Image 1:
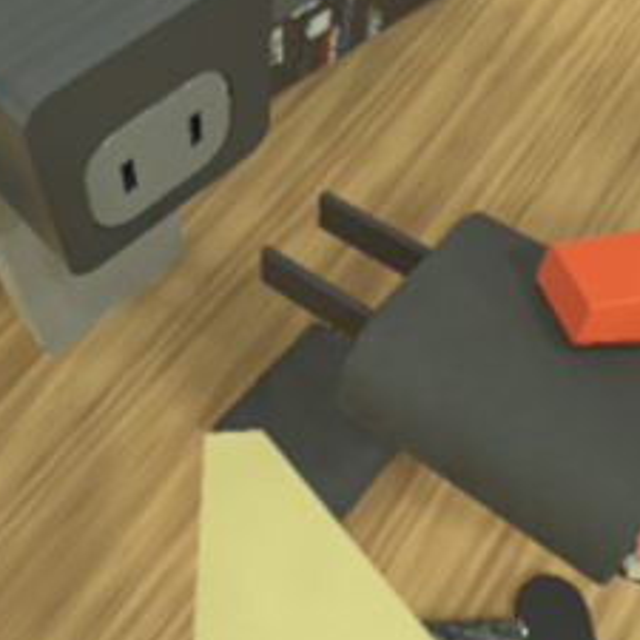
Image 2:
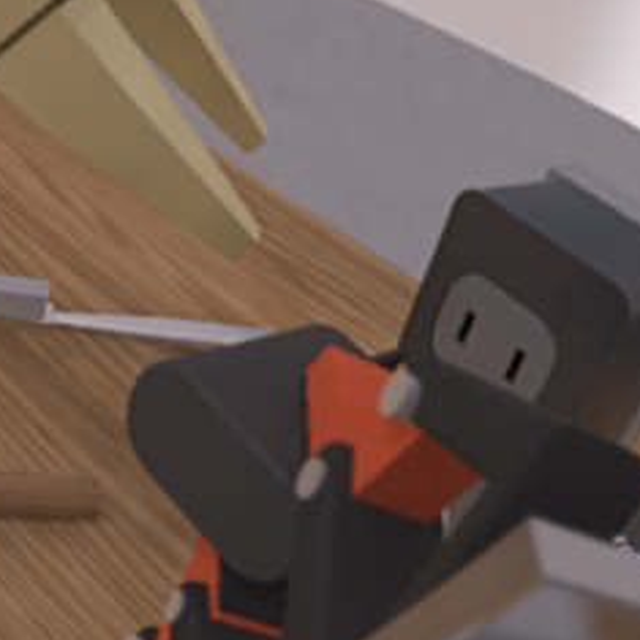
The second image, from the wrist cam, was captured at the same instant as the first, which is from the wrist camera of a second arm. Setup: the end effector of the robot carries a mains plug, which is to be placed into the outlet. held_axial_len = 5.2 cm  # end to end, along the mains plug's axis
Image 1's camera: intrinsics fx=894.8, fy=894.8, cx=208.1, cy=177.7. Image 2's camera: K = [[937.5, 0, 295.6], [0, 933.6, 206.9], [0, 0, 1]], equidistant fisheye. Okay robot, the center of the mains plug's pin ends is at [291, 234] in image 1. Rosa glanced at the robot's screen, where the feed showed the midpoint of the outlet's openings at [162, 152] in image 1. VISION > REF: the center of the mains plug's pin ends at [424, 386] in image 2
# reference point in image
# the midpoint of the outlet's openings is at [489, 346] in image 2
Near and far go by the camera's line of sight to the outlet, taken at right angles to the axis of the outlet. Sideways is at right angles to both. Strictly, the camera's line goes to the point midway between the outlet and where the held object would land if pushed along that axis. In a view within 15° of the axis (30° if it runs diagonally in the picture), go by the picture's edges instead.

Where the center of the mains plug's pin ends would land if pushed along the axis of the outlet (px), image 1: [183, 137]
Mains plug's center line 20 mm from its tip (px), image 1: [418, 309]
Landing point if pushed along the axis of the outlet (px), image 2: [505, 358]
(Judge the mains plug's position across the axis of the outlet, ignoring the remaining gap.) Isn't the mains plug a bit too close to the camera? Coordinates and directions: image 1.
No
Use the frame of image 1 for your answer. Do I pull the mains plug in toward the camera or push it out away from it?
Pull it in toward the camera, 1.5 mm.
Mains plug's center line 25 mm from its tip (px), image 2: [336, 422]
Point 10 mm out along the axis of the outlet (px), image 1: [208, 193]
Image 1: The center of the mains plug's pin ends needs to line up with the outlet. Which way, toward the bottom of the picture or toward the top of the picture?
Down
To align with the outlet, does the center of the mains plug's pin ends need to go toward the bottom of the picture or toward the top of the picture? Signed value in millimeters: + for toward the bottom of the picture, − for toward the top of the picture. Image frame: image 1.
+3.6
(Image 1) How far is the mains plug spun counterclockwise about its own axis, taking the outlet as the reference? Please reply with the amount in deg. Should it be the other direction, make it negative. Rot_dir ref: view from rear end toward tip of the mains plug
-7
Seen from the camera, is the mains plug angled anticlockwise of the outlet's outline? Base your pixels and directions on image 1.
No
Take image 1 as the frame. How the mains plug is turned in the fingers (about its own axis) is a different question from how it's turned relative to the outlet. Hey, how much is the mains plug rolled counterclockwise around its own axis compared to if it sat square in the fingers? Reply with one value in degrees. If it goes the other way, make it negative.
+10
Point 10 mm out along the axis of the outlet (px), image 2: [456, 357]
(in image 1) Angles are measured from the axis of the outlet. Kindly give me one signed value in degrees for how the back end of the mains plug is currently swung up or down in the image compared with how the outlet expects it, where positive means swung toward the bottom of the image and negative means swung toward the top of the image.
-10°
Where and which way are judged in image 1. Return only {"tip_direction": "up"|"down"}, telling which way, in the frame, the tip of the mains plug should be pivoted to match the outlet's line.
{"tip_direction": "up"}
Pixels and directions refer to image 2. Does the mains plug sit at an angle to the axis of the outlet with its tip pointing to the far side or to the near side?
Far side
